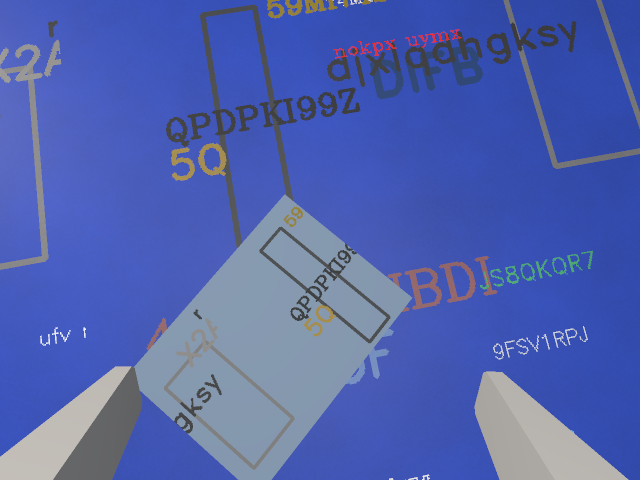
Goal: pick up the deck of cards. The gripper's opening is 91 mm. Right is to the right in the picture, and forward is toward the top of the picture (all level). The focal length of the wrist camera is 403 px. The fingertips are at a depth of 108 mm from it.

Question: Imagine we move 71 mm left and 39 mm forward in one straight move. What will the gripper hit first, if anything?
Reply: Nothing
